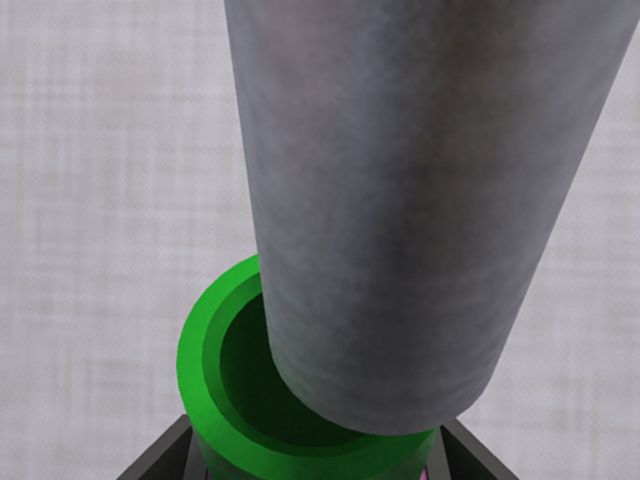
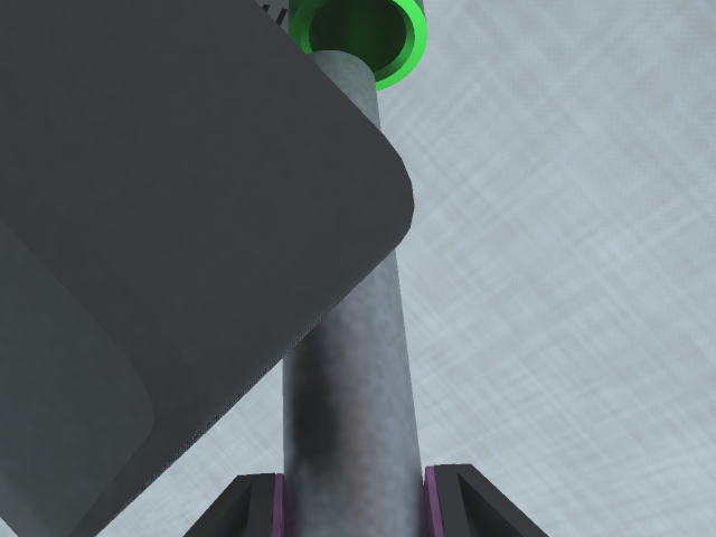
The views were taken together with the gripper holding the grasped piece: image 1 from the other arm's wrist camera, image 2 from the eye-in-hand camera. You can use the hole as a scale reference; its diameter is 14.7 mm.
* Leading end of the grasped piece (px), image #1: [382, 326]
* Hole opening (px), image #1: [315, 344]
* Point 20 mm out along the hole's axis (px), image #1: [314, 126]
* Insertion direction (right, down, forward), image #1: [0.00, 0.67, 0.74]
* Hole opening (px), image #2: [357, 42]
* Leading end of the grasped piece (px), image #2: [327, 88]
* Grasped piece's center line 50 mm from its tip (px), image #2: [350, 428]
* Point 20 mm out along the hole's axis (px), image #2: [365, 143]
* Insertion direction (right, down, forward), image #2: [-0.05, -0.86, 0.52]
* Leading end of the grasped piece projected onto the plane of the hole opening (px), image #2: [326, 54]
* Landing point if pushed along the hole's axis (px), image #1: [373, 383]

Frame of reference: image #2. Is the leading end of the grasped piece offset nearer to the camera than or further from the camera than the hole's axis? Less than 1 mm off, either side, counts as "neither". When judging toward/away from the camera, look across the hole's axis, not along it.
Further

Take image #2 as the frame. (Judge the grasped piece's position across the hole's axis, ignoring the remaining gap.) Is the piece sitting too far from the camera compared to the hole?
Yes

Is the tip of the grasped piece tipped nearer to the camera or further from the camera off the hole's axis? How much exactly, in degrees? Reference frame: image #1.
Nearer, 1 degree
